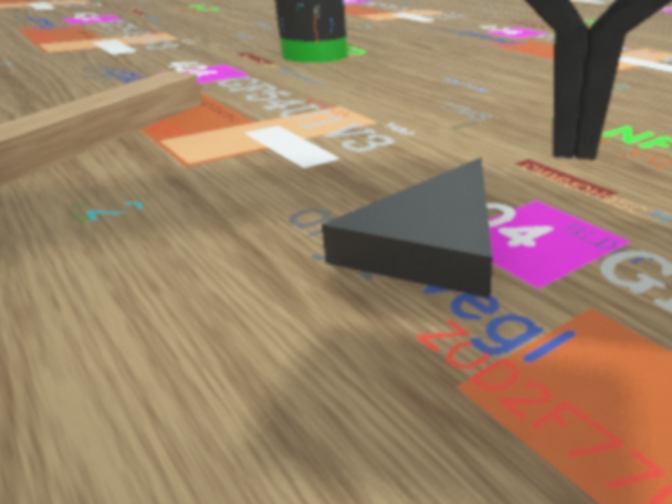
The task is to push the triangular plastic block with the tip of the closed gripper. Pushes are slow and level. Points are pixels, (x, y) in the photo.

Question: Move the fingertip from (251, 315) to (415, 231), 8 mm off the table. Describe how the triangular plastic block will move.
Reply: It slides along with almost no turn.
